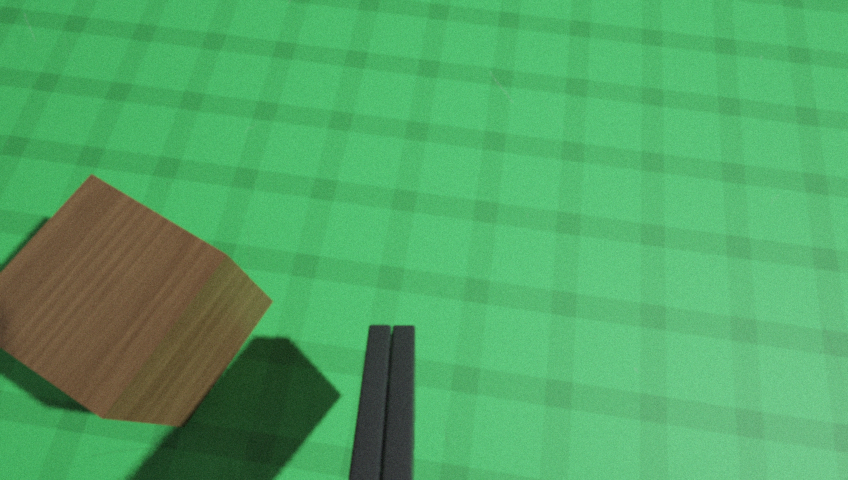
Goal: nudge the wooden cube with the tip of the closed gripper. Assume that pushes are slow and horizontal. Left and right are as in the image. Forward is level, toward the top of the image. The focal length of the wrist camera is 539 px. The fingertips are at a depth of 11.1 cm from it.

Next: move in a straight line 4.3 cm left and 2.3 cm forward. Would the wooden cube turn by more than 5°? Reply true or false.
true

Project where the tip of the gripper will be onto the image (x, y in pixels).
(198, 256)

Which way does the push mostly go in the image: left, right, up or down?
left

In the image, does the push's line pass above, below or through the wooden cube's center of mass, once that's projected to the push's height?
Above it

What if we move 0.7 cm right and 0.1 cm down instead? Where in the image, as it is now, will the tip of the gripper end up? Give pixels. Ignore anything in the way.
(426, 364)
